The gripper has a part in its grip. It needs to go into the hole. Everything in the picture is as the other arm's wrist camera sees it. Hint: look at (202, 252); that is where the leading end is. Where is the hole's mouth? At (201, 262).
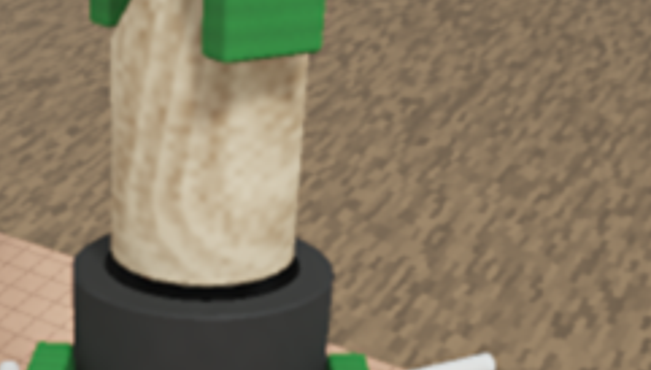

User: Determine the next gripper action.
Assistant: It's lined up and straight, so guide it straight in.
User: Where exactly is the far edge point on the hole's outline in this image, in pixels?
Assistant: (202, 229)
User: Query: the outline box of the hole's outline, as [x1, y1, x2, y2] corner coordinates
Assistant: [104, 229, 300, 301]
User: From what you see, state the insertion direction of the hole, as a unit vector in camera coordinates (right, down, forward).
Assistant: [0.01, 0.89, 0.46]
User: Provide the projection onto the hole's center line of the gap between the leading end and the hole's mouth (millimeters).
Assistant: 1.5 mm
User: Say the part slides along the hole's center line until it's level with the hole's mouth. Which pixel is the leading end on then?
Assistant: (201, 262)
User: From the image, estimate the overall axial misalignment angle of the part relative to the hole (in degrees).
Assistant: 0 degrees
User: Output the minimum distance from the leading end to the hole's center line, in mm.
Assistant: 0.0 mm
